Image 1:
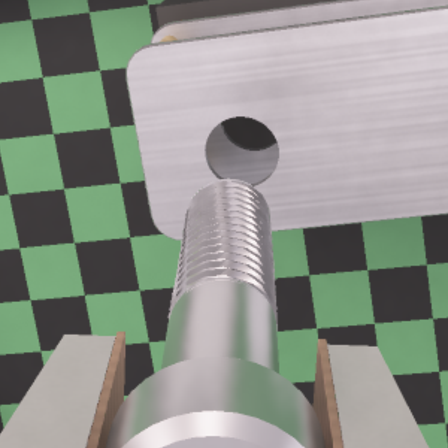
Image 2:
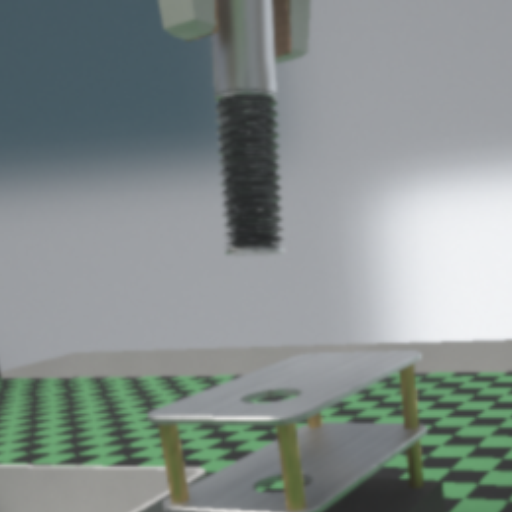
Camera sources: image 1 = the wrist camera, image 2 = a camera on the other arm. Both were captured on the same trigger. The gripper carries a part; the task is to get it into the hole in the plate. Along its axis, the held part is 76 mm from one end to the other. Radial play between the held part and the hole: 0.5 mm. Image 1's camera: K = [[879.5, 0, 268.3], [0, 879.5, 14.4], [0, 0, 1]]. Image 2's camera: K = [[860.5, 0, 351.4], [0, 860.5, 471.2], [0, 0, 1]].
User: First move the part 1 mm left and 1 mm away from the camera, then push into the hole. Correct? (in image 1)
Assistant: No. Swing the part's tail end 6.1° left, pivoting on its tip. Then make that move, and guide it straight in.
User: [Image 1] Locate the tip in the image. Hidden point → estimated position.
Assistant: (228, 217)
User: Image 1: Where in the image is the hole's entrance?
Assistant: (242, 152)
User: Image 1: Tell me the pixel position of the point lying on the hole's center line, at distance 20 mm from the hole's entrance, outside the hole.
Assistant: (230, 185)
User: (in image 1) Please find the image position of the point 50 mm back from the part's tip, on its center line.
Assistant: (220, 379)
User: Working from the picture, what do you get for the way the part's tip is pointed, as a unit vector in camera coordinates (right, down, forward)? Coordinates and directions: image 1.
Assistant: [-0.02, -0.19, 0.98]
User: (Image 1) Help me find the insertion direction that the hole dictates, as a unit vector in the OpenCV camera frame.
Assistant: [0.09, -0.19, 0.98]
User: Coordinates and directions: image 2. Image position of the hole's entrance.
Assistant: (271, 395)
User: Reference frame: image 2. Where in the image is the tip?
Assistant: (254, 253)
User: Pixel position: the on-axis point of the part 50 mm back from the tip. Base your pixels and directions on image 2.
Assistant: (243, 46)
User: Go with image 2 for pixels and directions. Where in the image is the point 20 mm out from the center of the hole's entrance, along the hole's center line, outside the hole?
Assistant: (261, 321)
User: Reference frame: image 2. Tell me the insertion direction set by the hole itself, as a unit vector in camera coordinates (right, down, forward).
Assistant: [0.10, 0.95, 0.29]
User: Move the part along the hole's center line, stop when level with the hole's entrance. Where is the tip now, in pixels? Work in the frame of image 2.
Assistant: (273, 394)
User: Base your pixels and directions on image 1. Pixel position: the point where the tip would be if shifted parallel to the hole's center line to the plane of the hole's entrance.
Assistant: (249, 148)
